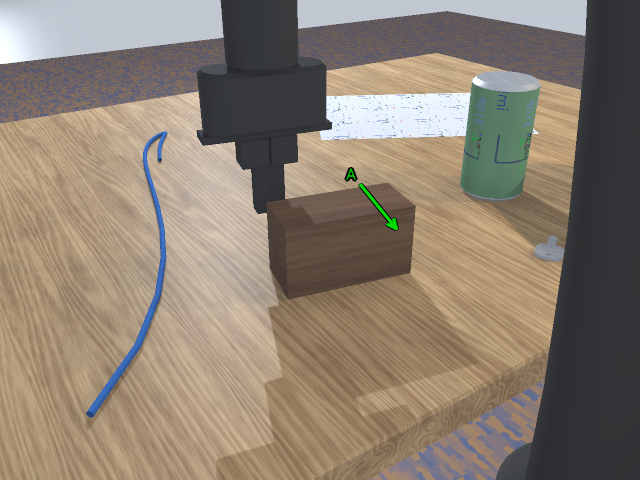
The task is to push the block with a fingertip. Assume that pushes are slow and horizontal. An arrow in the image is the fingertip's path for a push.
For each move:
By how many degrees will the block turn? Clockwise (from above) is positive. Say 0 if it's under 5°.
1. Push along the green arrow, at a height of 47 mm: 45
